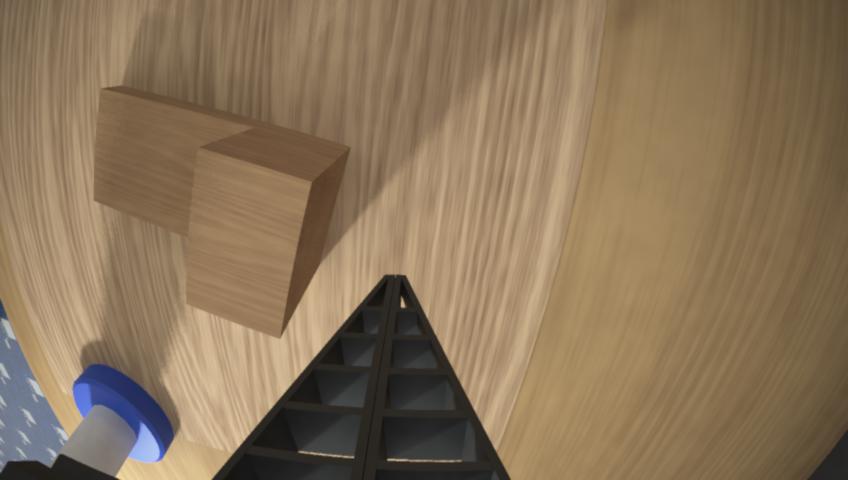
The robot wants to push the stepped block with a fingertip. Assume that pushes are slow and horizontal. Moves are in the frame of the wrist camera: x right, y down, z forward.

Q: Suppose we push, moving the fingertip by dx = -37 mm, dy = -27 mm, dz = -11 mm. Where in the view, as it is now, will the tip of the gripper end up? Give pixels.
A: (276, 197)

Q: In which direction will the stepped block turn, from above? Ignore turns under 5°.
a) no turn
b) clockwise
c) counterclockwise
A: c
